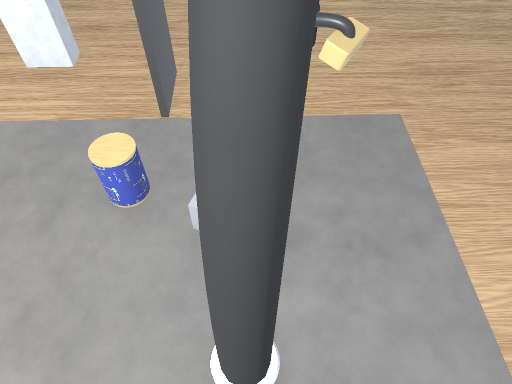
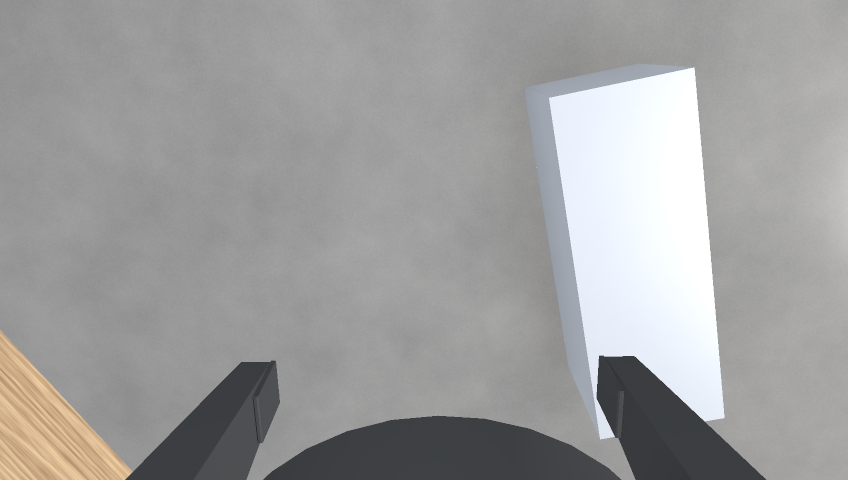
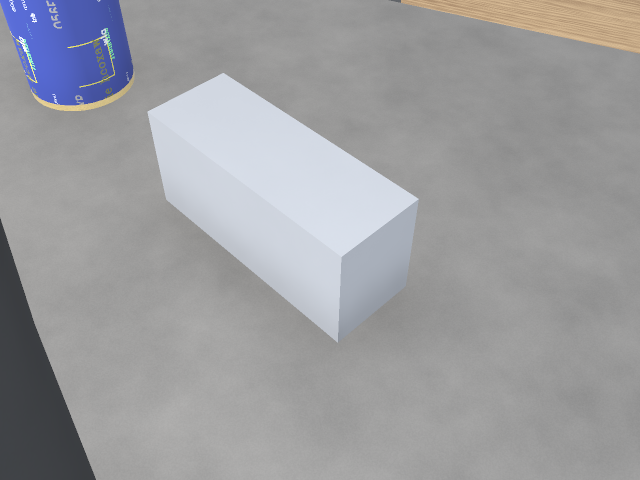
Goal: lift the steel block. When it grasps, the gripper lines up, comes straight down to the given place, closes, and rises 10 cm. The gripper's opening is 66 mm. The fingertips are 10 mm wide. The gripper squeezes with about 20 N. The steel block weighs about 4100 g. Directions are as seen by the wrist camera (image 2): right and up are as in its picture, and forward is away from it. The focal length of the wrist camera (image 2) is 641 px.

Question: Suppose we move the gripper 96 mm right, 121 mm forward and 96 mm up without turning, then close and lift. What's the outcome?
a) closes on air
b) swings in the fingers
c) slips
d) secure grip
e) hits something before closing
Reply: e

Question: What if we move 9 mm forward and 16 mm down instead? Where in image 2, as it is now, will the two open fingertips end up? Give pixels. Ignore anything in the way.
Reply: [286, 447] and [586, 443]

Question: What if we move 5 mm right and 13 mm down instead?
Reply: [304, 443] and [623, 438]
